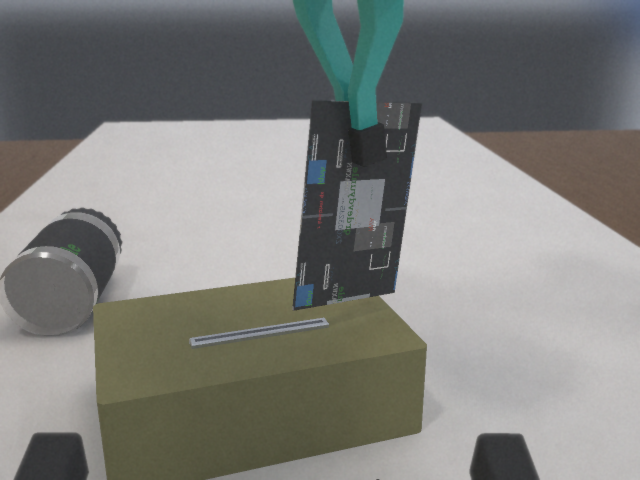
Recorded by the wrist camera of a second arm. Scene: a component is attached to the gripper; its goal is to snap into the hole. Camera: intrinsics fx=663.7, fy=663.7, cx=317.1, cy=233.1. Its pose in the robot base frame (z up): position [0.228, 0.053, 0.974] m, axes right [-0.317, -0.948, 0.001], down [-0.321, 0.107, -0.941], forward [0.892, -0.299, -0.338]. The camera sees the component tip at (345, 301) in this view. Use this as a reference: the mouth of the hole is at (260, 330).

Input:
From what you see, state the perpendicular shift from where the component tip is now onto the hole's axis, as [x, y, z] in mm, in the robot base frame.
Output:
[1.2, 38.0, 0.0]
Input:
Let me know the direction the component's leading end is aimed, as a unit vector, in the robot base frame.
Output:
[0.00, 0.10, -0.99]
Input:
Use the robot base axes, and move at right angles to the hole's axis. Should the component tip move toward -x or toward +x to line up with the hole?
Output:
+x
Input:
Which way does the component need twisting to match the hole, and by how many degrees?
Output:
Clockwise, 14°
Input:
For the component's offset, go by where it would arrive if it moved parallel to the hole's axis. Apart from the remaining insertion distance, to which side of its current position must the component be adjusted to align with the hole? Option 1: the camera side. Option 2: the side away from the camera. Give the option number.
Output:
1
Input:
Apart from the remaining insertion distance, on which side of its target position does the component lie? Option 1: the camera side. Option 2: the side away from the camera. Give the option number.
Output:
2
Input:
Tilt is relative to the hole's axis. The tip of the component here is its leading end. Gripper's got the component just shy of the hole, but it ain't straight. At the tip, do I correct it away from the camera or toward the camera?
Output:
Away
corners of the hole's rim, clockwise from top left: (194, 339), (321, 319), (323, 322), (195, 341)
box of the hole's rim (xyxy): [194, 319, 323, 341]
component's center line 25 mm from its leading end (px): (352, 247)
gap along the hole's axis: 8 mm
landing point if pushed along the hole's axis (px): (345, 318)
